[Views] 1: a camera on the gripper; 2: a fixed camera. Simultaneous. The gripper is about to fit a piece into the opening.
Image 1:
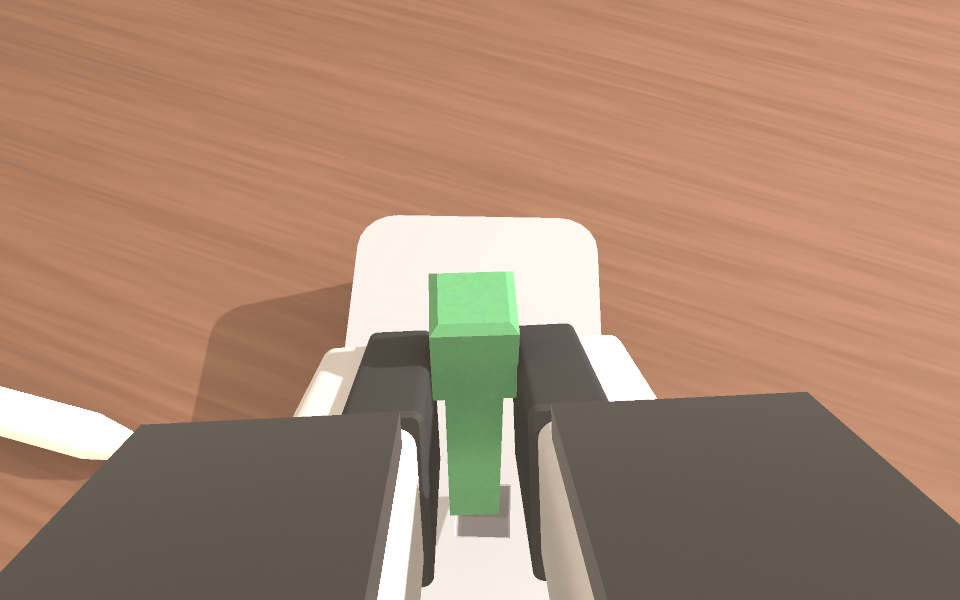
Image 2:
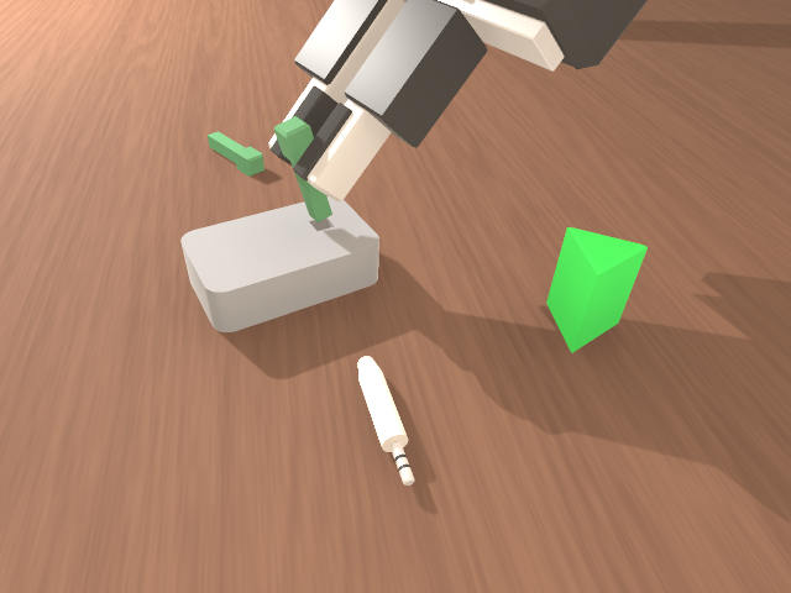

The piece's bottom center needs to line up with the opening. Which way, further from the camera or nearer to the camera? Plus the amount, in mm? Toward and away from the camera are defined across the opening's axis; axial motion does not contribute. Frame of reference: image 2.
further, 1.6 mm
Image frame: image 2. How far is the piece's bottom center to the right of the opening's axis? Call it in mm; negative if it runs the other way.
-0.2
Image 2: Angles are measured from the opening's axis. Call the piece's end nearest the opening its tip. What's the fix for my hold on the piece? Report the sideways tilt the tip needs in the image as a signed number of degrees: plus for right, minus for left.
-13°
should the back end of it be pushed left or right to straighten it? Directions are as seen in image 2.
right
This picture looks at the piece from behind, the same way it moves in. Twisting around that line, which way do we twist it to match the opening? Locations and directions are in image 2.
Clockwise.
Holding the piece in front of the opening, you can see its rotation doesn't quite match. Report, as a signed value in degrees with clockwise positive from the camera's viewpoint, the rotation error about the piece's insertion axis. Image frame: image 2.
-5 degrees
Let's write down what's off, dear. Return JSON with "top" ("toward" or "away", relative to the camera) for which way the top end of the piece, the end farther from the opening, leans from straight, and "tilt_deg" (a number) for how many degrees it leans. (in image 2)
{"top": "toward", "tilt_deg": 5}
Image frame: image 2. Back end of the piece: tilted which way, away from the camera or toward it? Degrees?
Toward the camera, 5°
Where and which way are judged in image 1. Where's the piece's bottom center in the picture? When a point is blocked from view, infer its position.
(473, 494)
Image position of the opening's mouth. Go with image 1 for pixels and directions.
(482, 510)
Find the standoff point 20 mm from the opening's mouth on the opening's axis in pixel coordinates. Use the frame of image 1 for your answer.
(481, 467)
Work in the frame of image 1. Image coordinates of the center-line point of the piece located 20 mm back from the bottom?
(473, 413)
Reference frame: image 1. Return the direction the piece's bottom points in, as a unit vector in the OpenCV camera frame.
[0.00, 0.69, 0.72]
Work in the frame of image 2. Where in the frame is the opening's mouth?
(322, 223)
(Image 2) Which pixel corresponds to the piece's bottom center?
(321, 215)
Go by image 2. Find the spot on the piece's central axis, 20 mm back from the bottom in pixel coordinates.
(307, 175)
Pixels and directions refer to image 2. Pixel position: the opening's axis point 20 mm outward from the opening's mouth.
(320, 180)
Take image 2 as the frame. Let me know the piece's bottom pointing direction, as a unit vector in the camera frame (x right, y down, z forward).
[0.18, 0.68, 0.71]
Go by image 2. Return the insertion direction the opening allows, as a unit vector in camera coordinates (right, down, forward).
[-0.04, 0.77, 0.64]
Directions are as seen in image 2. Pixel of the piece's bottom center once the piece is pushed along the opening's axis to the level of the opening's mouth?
(321, 225)
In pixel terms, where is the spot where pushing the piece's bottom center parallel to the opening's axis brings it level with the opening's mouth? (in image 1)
(474, 504)
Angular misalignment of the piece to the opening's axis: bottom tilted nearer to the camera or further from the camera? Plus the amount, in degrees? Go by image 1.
nearer, 14°
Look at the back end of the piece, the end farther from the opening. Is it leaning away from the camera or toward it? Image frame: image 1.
Away
